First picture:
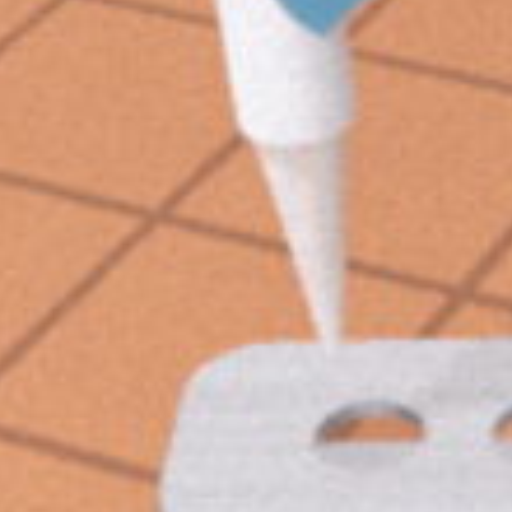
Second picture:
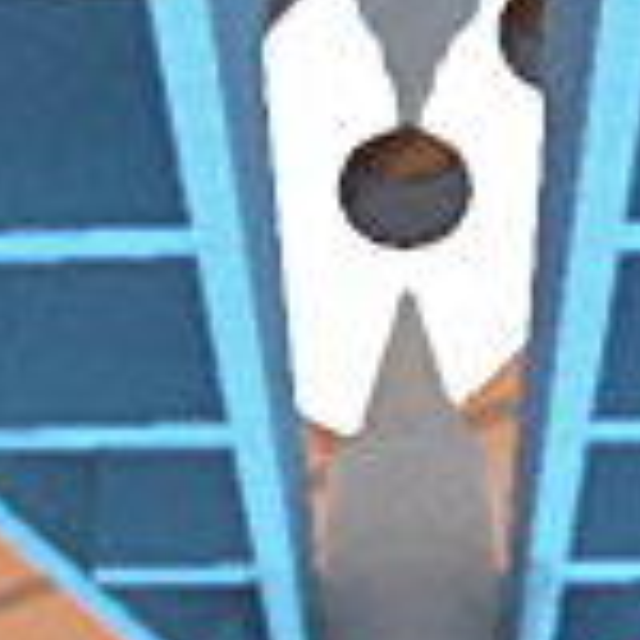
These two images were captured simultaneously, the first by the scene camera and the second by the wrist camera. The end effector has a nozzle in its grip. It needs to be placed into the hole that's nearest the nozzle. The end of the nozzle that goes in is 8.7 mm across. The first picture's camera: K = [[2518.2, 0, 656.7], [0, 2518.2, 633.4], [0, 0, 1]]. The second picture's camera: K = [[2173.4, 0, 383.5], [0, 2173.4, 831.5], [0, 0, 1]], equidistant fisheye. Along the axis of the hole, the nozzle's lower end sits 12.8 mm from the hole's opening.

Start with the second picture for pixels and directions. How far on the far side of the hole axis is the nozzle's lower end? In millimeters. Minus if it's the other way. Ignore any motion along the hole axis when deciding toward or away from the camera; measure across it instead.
2.7

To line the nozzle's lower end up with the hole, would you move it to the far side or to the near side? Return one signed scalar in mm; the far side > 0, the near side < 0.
-2.7

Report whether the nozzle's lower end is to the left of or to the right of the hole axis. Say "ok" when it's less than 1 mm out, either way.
ok
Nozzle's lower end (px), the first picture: (333, 347)
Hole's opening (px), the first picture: (369, 436)
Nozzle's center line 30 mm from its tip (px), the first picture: (292, 80)
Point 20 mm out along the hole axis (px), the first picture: (345, 275)
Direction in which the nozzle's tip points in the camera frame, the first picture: [0.04, 0.72, 0.69]
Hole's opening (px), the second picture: (405, 190)
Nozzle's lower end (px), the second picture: (407, 293)
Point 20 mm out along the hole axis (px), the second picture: (406, 305)
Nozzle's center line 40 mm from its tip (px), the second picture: (411, 602)
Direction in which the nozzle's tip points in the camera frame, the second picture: [0.00, -0.66, 0.75]
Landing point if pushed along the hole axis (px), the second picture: (406, 220)
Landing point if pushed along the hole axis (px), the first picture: (349, 448)
